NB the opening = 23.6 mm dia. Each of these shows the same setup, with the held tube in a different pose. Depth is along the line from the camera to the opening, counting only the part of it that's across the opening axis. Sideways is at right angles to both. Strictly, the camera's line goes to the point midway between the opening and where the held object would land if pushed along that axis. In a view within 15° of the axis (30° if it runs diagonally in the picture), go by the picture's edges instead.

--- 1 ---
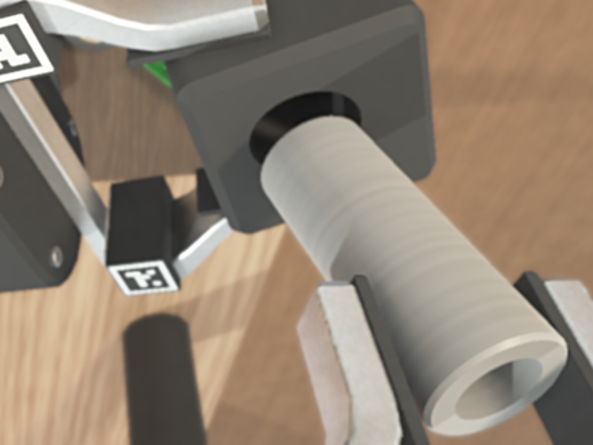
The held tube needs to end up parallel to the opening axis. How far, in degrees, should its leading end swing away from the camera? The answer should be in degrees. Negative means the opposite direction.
-2

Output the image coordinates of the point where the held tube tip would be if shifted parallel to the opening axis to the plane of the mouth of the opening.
(302,141)

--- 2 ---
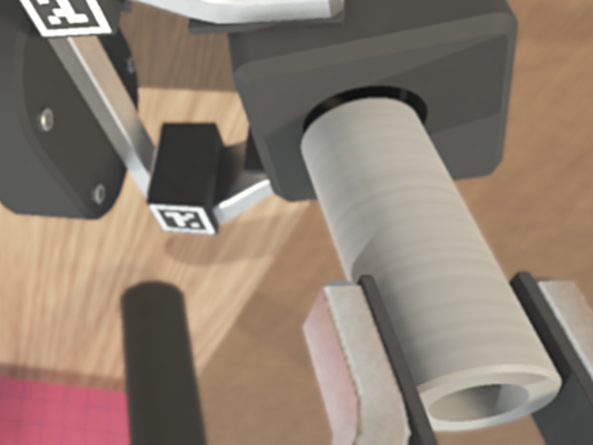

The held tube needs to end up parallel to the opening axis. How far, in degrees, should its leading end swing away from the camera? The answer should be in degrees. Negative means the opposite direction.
-4

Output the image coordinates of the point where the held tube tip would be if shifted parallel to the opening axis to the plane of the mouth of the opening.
(355,125)

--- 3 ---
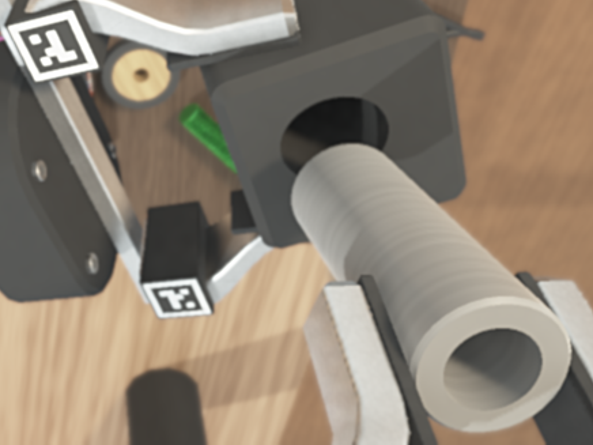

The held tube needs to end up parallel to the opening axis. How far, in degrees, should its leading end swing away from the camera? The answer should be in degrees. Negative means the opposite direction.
-13

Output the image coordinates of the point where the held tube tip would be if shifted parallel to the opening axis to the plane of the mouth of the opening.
(328,160)

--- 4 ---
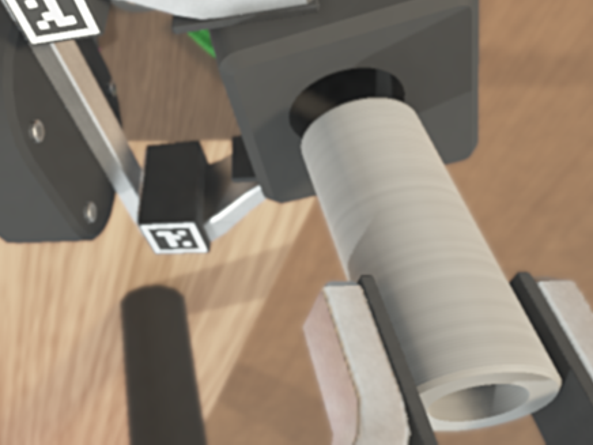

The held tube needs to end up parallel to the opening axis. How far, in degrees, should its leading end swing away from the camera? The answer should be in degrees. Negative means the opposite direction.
0

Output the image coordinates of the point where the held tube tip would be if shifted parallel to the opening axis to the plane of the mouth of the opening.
(346,108)

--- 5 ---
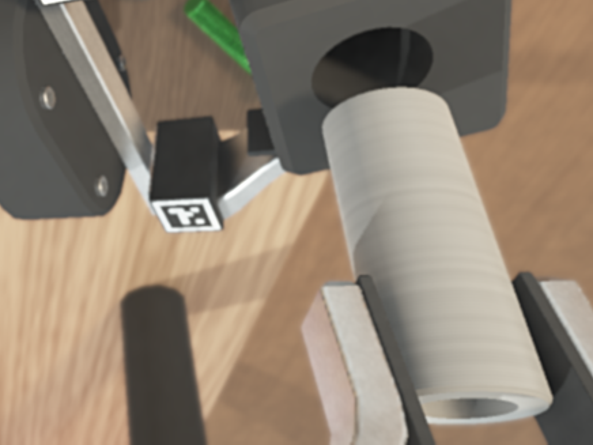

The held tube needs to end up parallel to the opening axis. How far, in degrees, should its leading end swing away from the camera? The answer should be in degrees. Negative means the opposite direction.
5

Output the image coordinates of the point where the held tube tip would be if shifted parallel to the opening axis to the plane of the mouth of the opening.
(367,88)

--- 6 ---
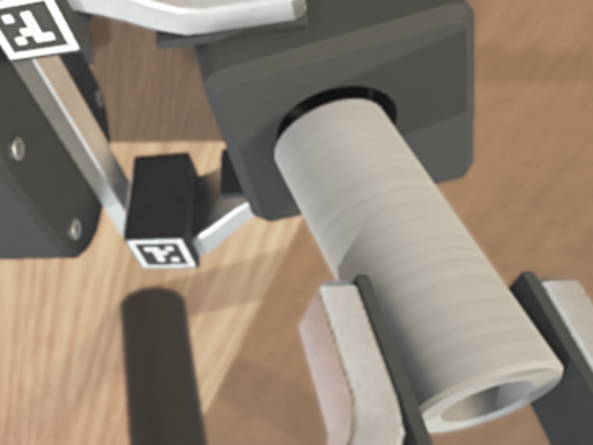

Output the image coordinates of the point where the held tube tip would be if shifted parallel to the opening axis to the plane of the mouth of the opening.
(325,129)

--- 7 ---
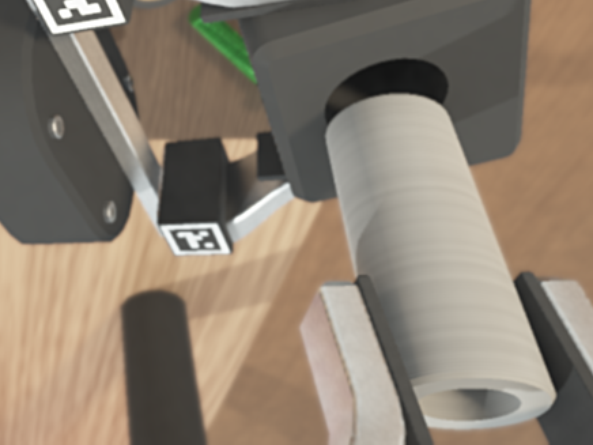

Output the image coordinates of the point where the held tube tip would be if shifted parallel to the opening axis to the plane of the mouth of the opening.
(379,118)

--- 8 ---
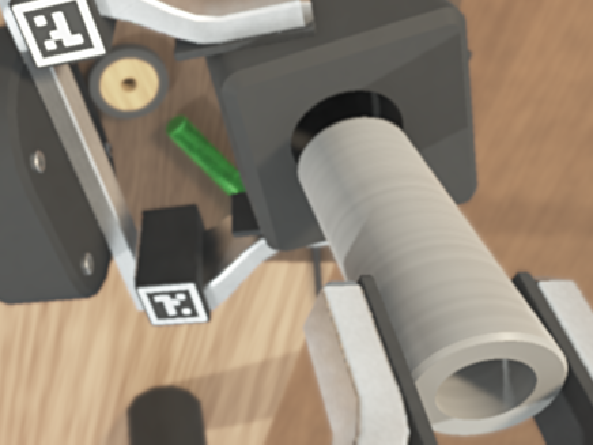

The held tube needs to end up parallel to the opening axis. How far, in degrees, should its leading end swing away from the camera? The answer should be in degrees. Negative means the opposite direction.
-1

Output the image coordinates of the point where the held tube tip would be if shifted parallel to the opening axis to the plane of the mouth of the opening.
(343,146)
